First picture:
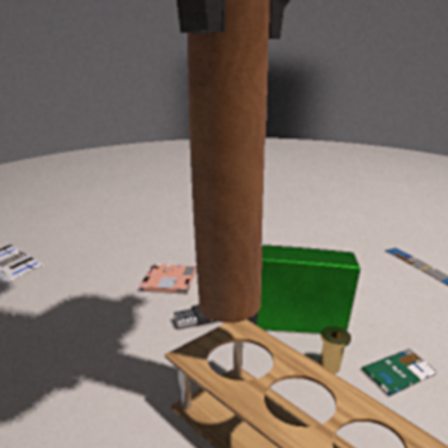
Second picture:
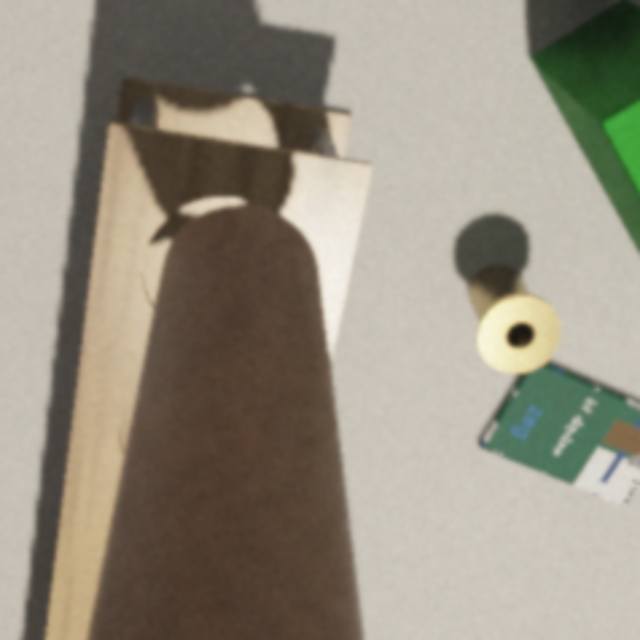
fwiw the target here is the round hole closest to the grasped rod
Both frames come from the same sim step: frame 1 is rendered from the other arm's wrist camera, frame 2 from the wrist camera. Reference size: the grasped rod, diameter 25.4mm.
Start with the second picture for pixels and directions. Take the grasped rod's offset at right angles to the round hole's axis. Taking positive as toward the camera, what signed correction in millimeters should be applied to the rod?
-8.4 mm
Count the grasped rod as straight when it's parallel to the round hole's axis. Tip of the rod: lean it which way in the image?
Left
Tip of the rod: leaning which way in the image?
Right
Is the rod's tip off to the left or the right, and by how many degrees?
The right, 2.3°
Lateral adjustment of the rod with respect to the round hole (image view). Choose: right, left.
Left
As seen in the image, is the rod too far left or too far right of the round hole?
Too far right
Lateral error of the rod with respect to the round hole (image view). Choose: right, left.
Right
